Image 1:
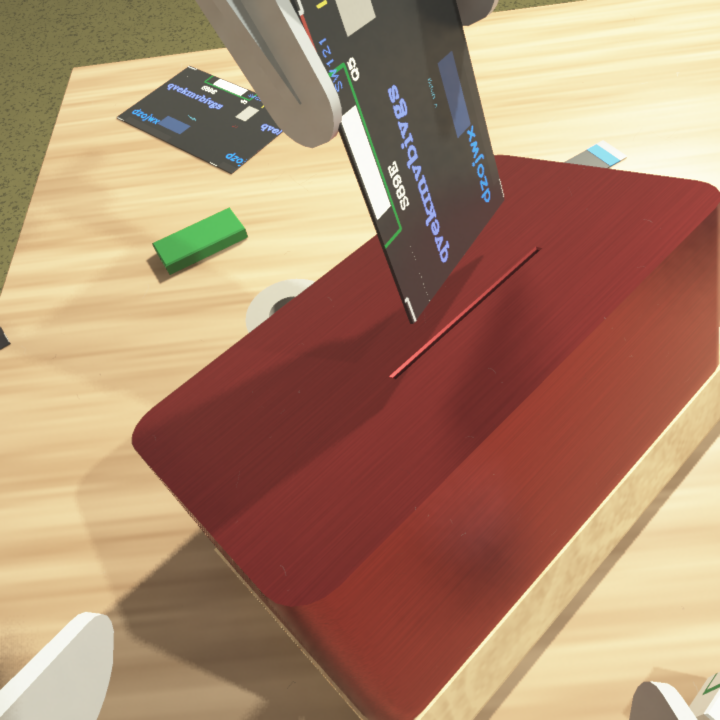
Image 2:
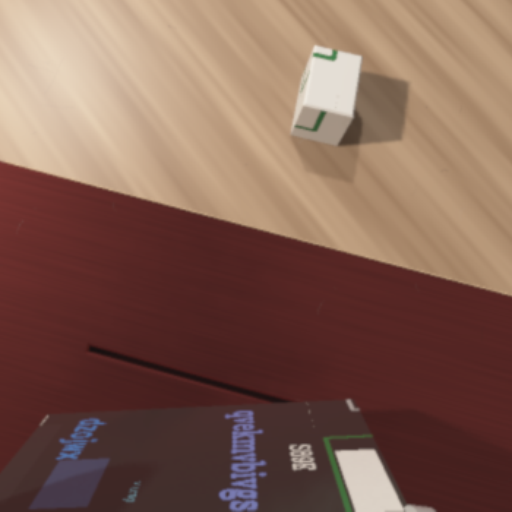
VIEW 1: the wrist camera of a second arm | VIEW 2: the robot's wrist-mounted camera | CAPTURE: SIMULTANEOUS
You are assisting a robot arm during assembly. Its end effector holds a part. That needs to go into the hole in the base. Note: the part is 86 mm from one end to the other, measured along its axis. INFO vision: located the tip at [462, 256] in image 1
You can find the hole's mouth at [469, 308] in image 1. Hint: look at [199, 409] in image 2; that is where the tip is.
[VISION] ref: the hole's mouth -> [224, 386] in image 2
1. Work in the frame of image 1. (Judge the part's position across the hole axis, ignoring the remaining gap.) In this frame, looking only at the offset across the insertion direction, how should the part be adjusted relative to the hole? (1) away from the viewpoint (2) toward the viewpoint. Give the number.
2

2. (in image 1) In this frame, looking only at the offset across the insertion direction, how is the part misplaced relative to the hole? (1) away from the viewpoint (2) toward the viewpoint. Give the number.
1

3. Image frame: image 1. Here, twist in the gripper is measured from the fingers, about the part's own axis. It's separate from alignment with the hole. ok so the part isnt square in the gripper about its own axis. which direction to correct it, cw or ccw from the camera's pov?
cw

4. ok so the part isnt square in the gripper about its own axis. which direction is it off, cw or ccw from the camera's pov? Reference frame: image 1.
ccw

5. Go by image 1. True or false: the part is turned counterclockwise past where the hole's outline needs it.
True

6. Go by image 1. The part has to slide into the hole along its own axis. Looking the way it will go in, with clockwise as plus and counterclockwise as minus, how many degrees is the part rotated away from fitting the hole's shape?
-19°

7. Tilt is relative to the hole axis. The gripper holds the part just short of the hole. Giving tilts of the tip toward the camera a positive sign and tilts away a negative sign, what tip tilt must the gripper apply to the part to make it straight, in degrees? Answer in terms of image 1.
-4°

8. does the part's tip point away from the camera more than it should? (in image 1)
no

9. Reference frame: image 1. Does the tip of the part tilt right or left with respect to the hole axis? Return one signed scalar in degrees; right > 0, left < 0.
1

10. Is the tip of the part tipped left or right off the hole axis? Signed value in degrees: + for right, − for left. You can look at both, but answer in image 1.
1
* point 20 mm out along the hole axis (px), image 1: [450, 241]
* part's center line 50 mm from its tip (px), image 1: [399, 43]
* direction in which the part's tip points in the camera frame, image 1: [0.34, 0.76, 0.55]
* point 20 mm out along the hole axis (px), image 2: [227, 411]
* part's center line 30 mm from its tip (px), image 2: [187, 472]
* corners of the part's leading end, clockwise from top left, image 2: [56, 413], [345, 399], [346, 404], [57, 418]
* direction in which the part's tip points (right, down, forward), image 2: [0.09, 0.05, 0.99]
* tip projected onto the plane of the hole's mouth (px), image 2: [199, 393]
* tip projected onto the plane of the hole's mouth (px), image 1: [473, 296]
